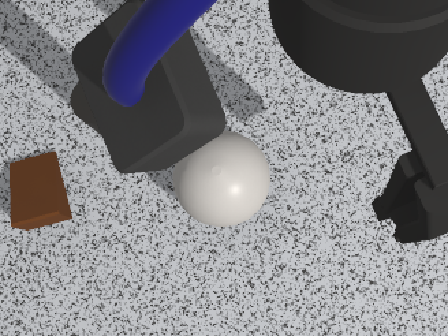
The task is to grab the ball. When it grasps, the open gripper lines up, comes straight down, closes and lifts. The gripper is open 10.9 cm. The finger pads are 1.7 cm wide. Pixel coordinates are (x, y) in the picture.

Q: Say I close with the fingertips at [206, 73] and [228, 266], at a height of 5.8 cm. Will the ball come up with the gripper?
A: No.
